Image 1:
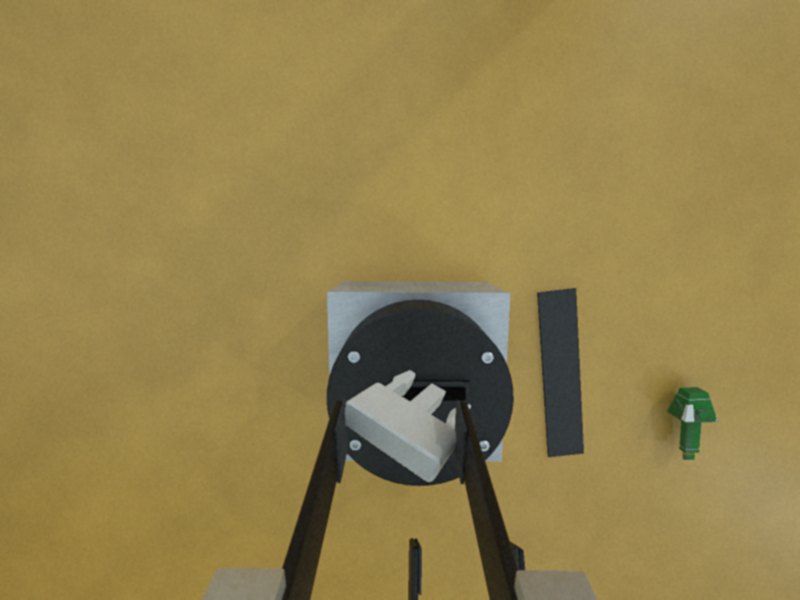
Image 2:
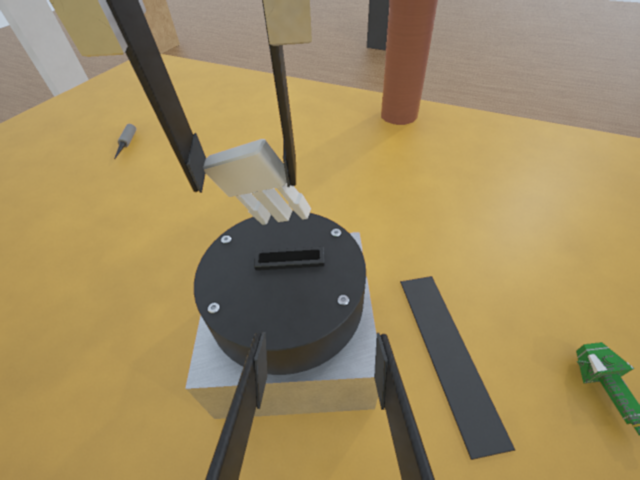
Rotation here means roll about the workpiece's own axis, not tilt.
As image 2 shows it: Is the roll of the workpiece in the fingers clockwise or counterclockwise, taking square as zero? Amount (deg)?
21° clockwise
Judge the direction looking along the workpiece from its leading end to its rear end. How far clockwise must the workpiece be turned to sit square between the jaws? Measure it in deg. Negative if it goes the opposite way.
21
